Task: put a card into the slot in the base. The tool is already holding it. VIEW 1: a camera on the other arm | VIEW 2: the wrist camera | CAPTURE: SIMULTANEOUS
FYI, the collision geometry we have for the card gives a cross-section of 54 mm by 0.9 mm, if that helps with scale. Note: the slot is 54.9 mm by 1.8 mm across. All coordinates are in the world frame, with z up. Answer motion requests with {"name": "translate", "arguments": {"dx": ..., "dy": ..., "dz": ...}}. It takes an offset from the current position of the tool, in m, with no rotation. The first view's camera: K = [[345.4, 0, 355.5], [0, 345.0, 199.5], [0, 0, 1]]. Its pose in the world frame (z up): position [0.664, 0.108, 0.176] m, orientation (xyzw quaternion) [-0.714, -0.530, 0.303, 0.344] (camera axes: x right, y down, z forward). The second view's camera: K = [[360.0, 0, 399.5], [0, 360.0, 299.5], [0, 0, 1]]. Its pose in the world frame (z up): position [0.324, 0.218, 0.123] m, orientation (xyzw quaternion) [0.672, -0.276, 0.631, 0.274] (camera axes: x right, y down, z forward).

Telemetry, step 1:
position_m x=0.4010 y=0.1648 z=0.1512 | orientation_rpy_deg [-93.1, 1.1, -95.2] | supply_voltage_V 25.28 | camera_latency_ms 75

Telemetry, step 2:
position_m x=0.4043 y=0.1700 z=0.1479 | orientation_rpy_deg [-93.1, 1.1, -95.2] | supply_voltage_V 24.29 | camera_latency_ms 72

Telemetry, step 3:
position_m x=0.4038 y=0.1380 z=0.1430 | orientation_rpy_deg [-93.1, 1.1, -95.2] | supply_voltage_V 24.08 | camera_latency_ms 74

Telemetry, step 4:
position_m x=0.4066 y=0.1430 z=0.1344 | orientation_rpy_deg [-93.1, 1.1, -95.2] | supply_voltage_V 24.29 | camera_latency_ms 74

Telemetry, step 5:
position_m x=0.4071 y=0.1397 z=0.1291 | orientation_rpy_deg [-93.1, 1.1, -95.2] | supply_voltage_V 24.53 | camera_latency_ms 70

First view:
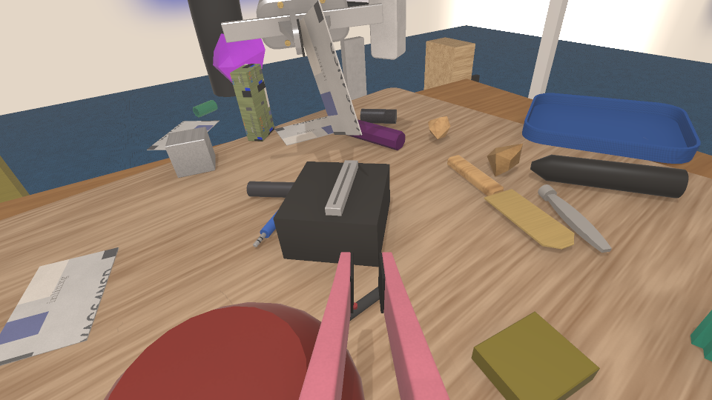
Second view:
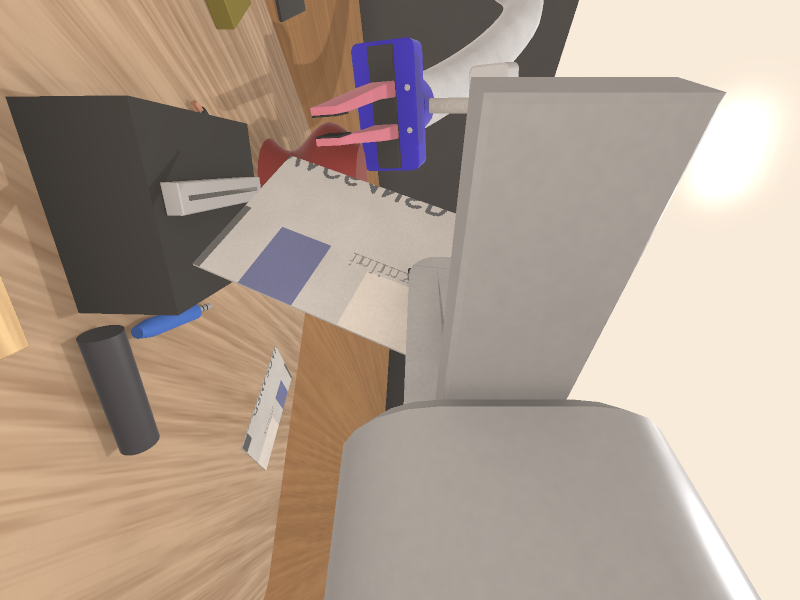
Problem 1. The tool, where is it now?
x=0.4071 y=0.1397 z=0.1291
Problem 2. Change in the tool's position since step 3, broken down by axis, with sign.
x=0.0033 y=0.0017 z=-0.0139
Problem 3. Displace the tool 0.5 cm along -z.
{"name": "translate", "arguments": {"dx": 0.0000, "dy": 0.0000, "dz": -0.0050}}
